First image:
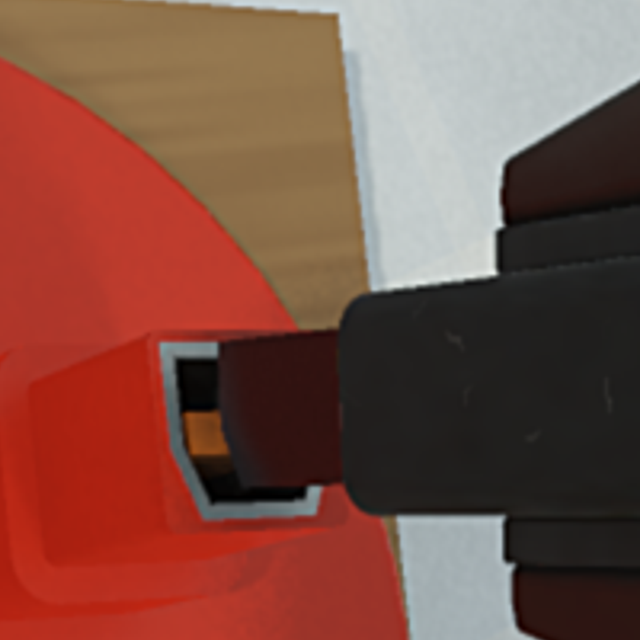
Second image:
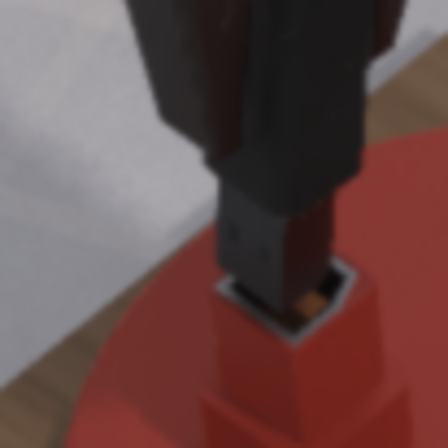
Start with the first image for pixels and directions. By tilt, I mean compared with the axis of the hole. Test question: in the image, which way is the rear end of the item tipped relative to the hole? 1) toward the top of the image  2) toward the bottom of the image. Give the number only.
2
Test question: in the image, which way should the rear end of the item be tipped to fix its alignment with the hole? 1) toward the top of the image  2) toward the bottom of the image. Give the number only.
1
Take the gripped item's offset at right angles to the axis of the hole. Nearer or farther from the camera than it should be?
farther
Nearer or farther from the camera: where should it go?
nearer
